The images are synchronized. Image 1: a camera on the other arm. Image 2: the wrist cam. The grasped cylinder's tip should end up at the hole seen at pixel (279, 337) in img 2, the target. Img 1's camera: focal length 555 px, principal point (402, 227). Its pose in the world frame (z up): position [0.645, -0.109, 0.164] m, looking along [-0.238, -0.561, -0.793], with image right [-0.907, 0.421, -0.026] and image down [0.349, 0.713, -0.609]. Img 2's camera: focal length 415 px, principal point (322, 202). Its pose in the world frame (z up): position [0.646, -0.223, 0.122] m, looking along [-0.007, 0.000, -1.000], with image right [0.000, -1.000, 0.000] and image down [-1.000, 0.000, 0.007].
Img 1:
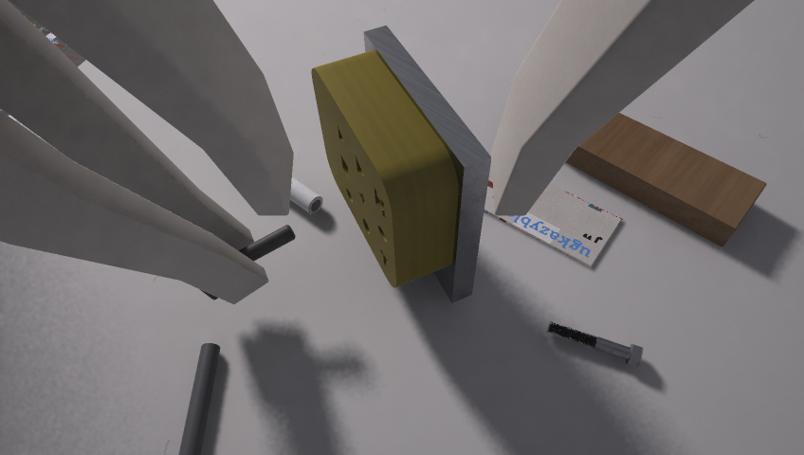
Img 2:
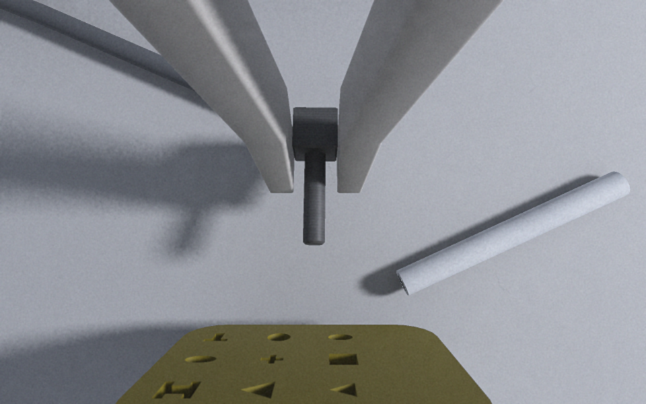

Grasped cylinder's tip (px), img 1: (292, 231)
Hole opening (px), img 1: (366, 226)
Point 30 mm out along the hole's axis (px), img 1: (275, 260)
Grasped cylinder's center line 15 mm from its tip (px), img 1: (250, 253)
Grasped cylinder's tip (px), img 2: (313, 244)
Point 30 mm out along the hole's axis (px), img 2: (279, 210)
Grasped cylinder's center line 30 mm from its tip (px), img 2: (315, 125)
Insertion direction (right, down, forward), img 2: [0.00, 1.00, 0.01]
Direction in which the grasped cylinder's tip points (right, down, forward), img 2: [-0.01, 0.97, -0.23]
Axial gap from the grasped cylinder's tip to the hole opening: 22 mm
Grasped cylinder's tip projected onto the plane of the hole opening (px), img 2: (313, 337)
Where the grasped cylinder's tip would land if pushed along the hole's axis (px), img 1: (356, 207)
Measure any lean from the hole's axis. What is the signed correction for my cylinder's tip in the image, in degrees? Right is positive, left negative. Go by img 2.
2°
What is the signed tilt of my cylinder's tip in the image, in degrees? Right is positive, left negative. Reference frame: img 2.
-2°
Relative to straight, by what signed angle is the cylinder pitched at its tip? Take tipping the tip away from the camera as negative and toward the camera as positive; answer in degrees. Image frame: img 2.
+14°
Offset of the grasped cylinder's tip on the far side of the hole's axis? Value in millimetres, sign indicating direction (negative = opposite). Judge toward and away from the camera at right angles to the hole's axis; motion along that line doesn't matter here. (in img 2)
-1
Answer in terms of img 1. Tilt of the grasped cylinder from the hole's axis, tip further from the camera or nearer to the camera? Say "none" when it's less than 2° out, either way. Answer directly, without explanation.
Nearer
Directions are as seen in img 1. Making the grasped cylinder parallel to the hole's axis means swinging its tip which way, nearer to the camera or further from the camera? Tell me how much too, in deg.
Further, 11°
